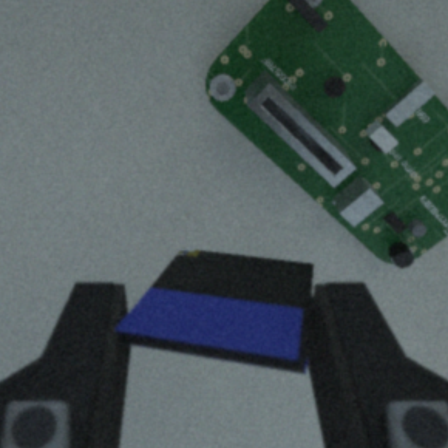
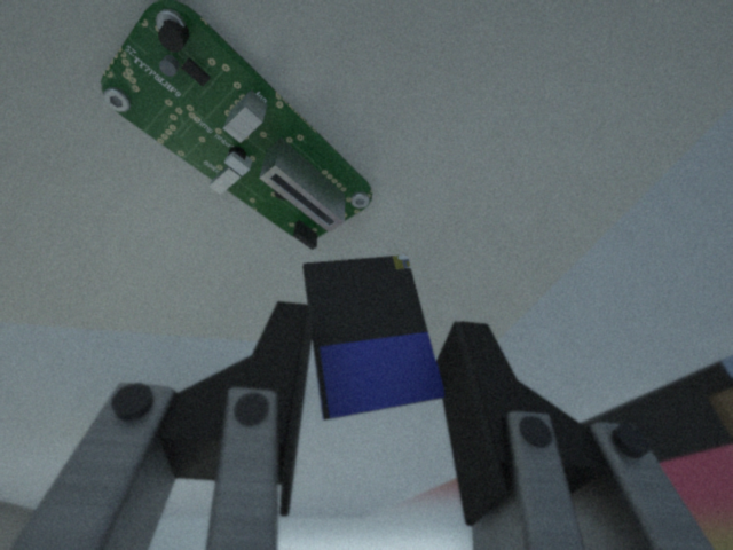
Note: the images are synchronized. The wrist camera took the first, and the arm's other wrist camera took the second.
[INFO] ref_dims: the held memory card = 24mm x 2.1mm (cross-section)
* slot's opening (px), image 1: (303, 137)
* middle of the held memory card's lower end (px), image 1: (246, 260)
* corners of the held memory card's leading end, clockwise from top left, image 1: (182, 247), (314, 263), (312, 274), (182, 258)
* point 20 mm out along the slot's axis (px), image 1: (318, 172)
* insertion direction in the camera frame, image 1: [0.04, -0.47, 0.88]
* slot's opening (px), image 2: (304, 202)
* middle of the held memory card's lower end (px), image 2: (356, 260)
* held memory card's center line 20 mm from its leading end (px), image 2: (373, 346)
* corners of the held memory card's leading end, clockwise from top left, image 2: (302, 262), (407, 253), (404, 258), (302, 267)
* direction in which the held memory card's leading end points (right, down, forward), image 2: [-0.18, -0.89, 0.42]
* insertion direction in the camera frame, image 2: [-0.01, -0.78, 0.62]
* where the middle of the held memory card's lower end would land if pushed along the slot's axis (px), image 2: (355, 172)
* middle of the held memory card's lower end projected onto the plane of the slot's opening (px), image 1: (239, 188)
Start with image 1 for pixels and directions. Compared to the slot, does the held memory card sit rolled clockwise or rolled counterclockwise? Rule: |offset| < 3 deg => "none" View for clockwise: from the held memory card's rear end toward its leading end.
counterclockwise
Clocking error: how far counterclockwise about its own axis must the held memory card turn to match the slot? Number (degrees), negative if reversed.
-42
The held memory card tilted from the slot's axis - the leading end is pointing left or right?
right
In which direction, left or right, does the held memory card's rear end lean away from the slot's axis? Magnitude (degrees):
left, 8 deg
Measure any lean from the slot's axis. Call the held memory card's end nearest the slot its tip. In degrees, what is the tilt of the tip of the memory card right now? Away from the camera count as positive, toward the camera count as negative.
+14°
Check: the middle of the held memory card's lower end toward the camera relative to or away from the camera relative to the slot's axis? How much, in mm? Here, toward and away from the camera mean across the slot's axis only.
away, 8 mm
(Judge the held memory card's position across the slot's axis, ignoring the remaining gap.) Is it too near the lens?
No
